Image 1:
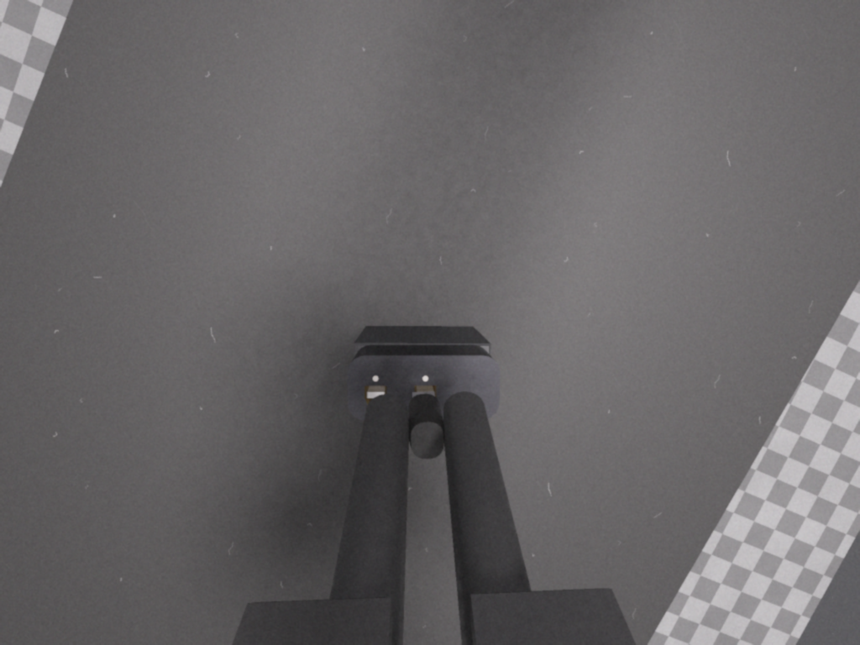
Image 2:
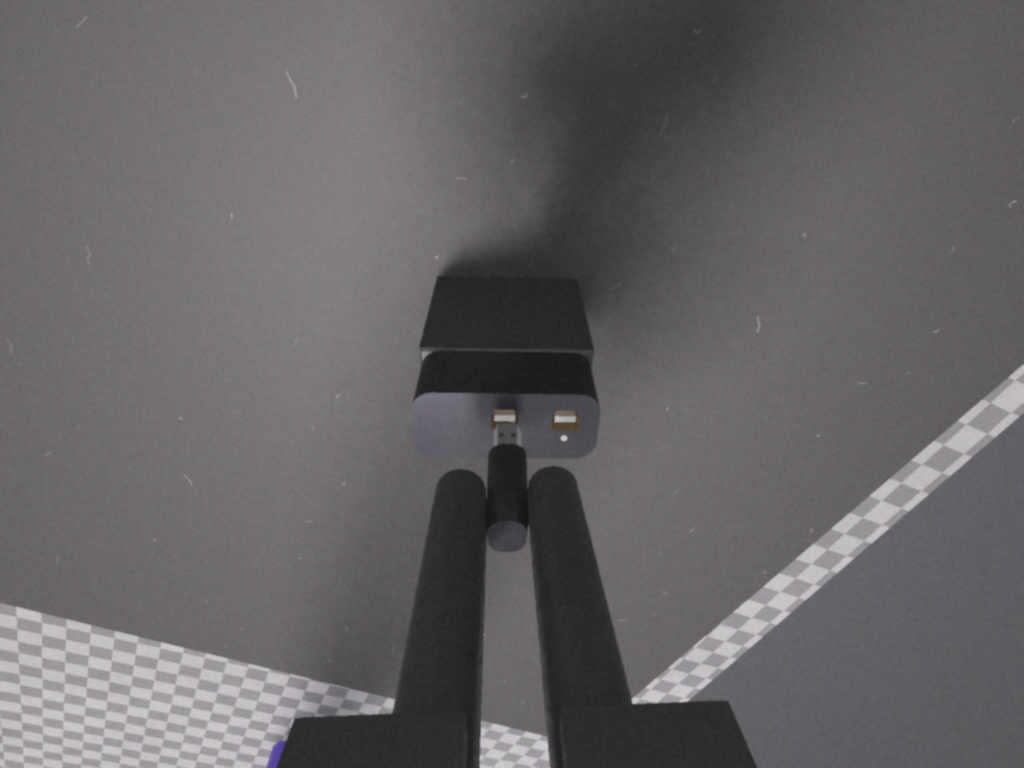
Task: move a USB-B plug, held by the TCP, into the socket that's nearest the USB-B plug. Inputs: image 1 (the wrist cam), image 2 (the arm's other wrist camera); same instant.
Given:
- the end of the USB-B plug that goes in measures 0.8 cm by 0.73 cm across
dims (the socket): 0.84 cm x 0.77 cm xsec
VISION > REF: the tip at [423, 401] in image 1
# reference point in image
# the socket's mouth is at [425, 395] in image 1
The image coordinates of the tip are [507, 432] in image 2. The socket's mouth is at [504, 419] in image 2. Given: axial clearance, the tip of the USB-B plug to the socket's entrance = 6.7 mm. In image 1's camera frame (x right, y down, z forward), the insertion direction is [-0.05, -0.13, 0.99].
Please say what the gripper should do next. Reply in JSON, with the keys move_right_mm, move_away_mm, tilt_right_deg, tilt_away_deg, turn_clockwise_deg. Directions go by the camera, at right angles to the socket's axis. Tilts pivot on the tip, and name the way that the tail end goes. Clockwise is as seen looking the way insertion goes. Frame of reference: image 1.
{"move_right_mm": 0.9, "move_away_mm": -0.2, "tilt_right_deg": 0, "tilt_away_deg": 0, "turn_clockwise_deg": 2}

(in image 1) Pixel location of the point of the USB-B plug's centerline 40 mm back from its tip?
[427, 440]

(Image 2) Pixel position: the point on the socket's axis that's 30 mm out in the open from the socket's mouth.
[503, 488]

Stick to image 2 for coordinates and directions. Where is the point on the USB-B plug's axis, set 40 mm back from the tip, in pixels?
[507, 536]

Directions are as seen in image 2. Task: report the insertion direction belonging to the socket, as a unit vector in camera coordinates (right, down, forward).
[-0.01, -0.56, 0.83]

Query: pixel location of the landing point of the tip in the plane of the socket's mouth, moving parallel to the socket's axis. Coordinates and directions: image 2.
[507, 419]

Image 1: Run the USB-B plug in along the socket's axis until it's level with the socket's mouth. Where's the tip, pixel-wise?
[422, 396]
